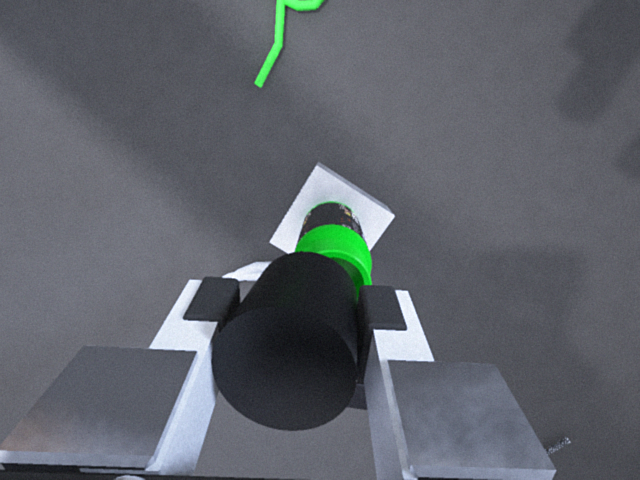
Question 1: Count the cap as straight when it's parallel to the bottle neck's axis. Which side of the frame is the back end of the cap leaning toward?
Left
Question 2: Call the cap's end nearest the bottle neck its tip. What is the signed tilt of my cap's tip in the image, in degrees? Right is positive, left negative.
5°
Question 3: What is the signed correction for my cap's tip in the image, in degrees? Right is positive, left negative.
-5°
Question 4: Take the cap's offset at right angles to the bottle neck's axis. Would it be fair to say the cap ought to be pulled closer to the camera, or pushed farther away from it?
pushed
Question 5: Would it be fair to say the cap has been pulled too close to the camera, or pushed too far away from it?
pulled
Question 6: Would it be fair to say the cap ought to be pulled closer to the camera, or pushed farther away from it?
pushed
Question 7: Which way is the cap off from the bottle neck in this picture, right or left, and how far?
Left, 8 mm
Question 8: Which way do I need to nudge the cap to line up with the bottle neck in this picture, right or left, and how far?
Right, 8 mm
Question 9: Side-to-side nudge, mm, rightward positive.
8 mm
